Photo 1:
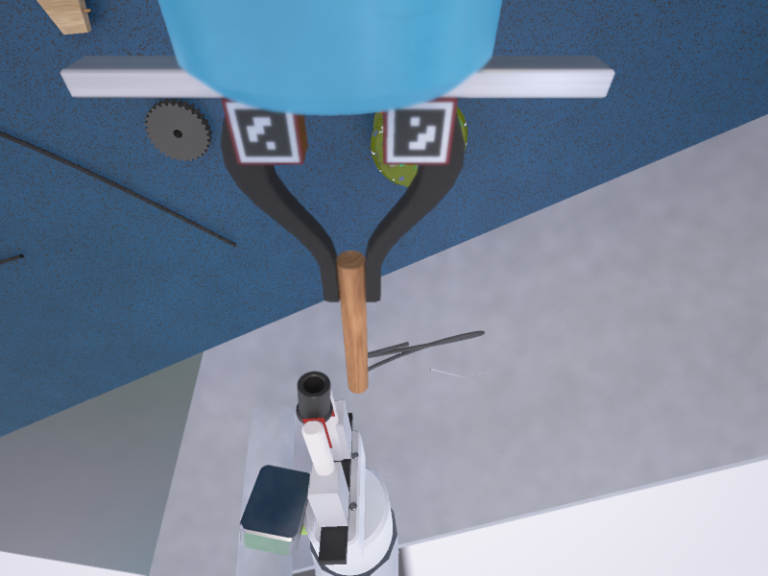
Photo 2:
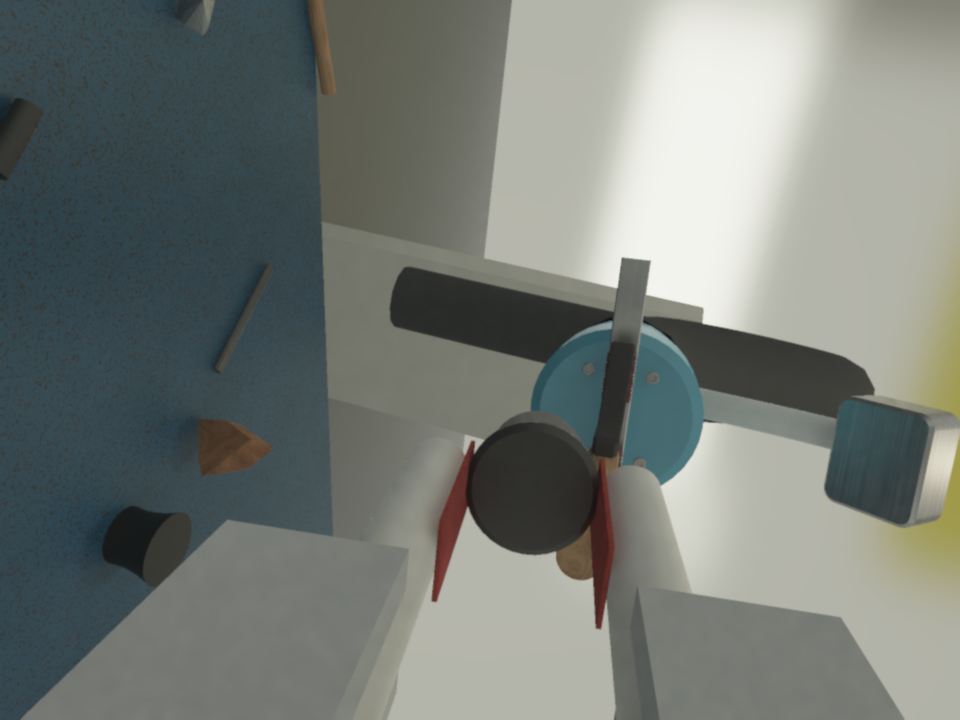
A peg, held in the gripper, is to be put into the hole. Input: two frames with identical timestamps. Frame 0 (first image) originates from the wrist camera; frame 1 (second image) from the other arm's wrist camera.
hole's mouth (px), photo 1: [313, 383]
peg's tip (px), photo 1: [358, 384]
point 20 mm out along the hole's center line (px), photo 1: [313, 357]
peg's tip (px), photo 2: [579, 557]
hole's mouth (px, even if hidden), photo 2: [536, 457]
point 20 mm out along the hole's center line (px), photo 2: [538, 438]
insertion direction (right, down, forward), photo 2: [-0.10, 0.07, -0.99]
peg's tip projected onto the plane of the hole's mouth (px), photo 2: [582, 587]
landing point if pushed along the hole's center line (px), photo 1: [356, 404]
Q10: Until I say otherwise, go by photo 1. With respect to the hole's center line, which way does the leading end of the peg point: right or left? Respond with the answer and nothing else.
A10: right
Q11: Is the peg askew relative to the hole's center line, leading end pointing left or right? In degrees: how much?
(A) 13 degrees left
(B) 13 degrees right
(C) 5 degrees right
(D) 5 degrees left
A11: C
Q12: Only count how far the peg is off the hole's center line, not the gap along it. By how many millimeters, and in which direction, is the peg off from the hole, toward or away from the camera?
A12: 12 mm toward the camera
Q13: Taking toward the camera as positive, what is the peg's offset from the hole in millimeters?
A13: 12 mm
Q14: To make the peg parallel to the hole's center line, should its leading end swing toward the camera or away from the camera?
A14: toward
